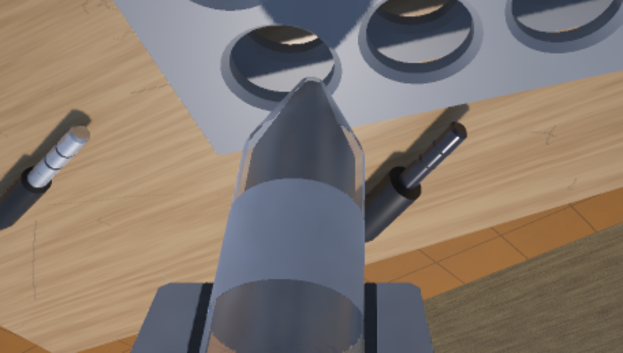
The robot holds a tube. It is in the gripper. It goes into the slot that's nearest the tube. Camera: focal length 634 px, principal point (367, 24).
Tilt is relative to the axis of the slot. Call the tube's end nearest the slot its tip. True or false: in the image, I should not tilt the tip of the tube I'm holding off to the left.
False
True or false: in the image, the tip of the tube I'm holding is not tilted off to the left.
True
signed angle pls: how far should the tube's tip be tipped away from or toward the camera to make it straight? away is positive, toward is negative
-3.4°
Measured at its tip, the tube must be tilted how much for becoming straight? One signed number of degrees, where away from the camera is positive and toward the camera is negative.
-3.4°
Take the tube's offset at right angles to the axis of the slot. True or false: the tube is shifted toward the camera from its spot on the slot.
True
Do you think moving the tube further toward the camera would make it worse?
Yes
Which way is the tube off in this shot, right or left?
It's off to the right.
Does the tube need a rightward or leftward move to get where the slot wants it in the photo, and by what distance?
Leftward, 6.8 mm
